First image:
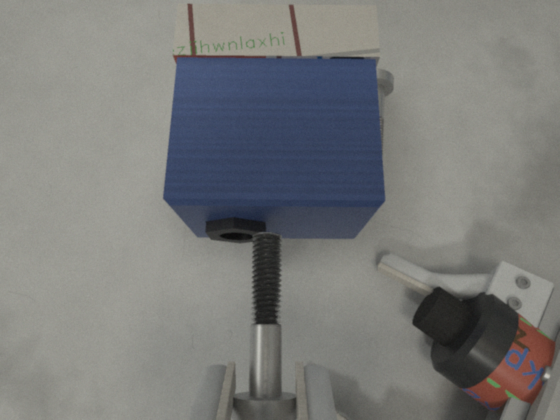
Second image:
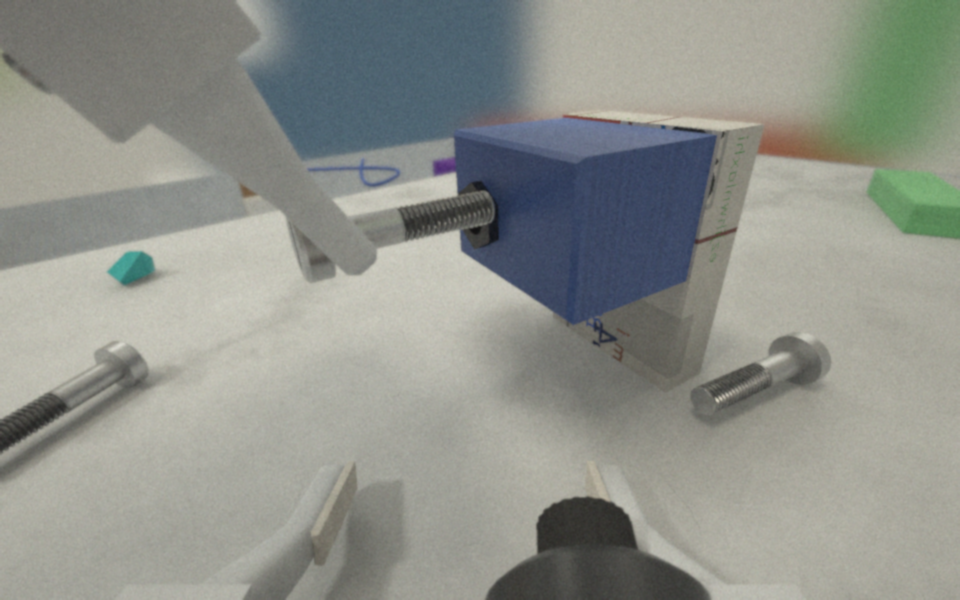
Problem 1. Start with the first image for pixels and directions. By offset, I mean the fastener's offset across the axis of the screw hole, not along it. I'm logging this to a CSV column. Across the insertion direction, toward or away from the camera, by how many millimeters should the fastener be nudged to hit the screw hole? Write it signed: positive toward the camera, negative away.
-5.5
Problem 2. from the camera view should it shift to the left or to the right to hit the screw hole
to the left
